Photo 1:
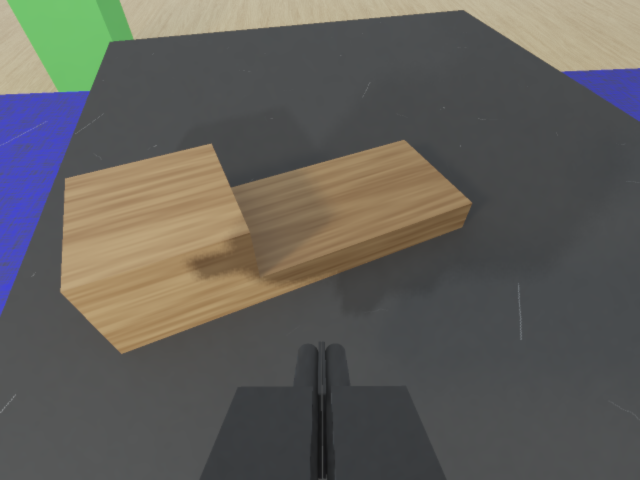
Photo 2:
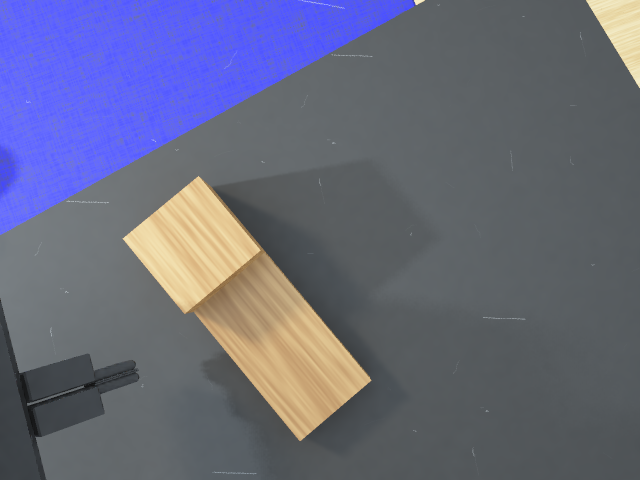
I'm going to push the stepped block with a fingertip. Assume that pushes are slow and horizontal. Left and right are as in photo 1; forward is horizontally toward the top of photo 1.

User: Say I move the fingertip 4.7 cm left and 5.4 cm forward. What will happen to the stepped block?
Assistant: It slides, and turns clockwise by about 15° (seen from above).
